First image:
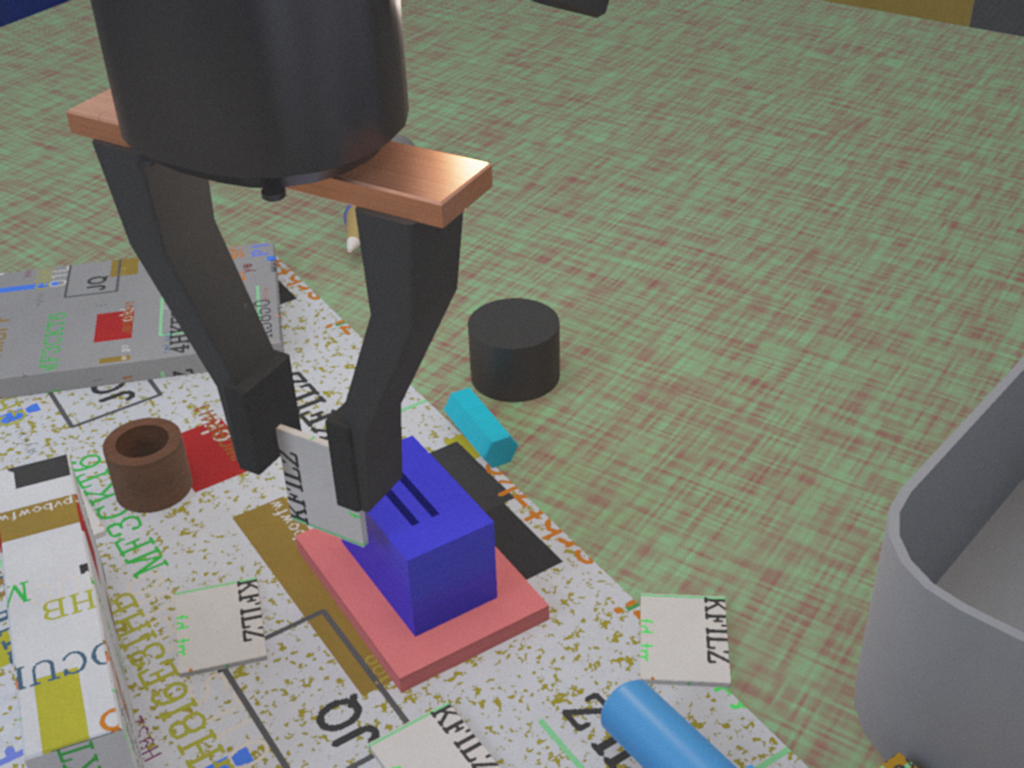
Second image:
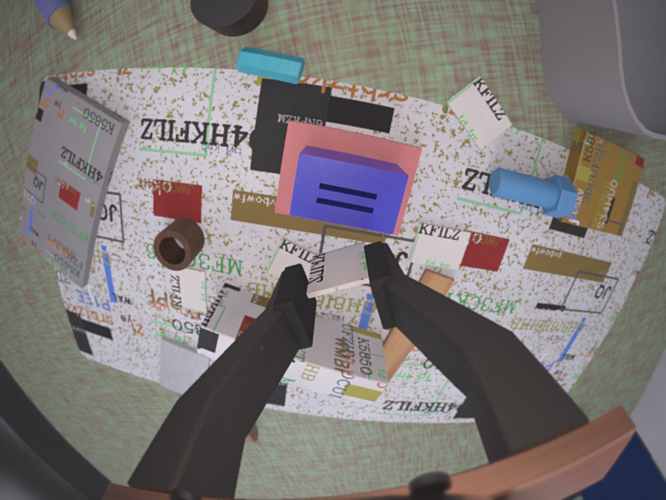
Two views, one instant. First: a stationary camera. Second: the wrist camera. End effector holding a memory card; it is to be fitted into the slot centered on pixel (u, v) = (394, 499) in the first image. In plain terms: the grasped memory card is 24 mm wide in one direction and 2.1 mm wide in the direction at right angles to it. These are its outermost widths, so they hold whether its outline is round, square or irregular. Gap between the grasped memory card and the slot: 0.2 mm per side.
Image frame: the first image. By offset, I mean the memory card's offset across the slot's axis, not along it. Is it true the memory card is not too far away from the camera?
Yes
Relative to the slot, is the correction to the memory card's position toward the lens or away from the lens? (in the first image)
Away from the lens
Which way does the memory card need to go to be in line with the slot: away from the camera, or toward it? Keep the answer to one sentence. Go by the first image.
It needs to go away from the camera.
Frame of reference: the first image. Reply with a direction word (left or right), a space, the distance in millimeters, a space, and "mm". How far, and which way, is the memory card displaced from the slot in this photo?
left 18.7 mm
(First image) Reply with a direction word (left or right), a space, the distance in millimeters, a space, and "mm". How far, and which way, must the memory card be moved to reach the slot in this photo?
right 18.7 mm
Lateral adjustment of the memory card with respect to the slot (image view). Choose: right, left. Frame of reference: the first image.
Right
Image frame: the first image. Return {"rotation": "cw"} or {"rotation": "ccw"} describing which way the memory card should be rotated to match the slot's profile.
{"rotation": "cw"}
